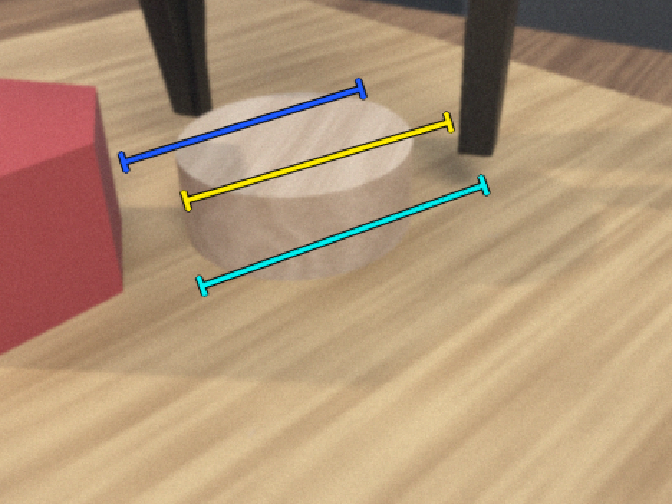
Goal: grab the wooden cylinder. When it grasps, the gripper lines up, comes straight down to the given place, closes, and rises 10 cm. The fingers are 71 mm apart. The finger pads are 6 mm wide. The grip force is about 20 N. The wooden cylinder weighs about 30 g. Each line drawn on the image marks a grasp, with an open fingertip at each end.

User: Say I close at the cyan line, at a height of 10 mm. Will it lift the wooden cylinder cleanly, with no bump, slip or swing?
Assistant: No
